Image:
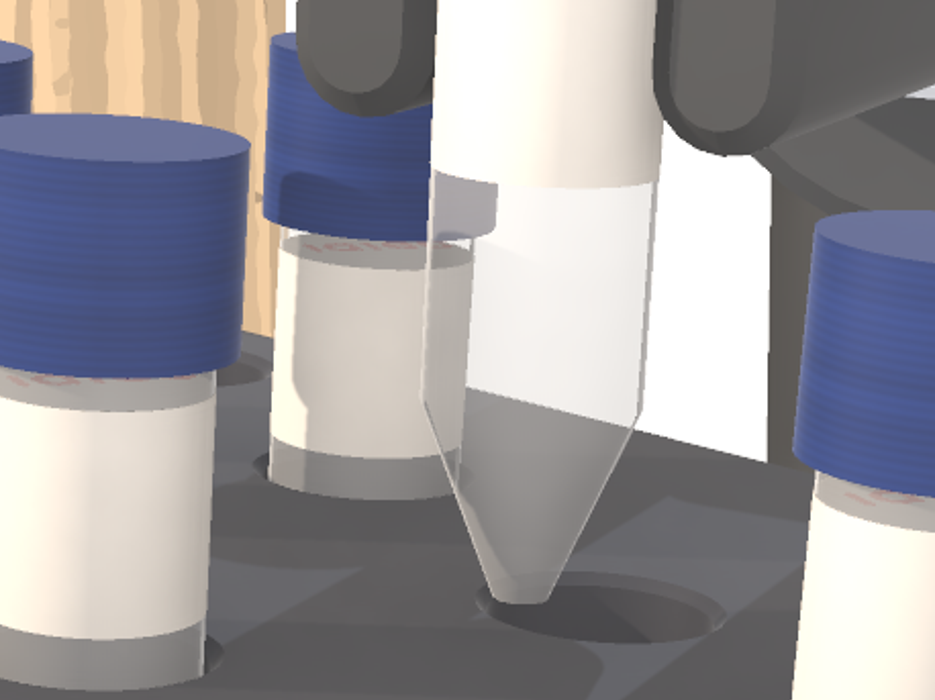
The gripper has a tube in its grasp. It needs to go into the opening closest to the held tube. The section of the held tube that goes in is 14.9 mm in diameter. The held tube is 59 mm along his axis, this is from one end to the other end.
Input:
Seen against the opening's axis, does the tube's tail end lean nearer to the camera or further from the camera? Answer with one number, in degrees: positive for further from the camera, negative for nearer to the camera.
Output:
0.5
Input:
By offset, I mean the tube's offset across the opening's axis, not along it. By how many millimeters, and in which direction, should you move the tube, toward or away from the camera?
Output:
4.7 mm away from the camera
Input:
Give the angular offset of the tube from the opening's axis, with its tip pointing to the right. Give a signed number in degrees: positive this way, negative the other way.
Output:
0.9
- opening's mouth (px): (600,606)
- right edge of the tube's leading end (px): (547,598)
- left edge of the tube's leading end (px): (492,595)
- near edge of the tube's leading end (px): (519,604)
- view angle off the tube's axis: 74.5°
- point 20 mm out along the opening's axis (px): (624,321)
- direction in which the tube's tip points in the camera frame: [-0.05, 0.95, 0.32]
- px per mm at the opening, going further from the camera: 4.0
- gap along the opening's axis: 1.6 mm
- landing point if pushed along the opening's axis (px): (518,619)
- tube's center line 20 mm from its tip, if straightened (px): (541,305)
